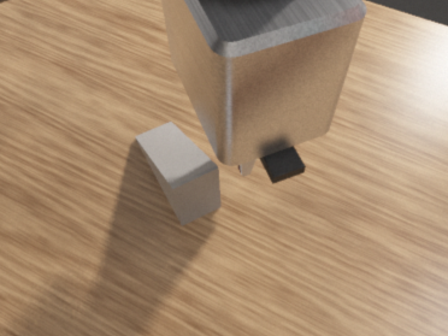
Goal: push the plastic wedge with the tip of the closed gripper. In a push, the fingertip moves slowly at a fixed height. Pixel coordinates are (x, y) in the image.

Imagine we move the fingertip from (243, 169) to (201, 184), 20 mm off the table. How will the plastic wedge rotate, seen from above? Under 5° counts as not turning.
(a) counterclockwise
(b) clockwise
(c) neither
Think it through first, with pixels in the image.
In the image, it goes mostly left.
The center of mass is at (180, 171).
The push's line passes below the center of mass.
Pushing left, below the center of mass, turns it clockwise.
Answer: b
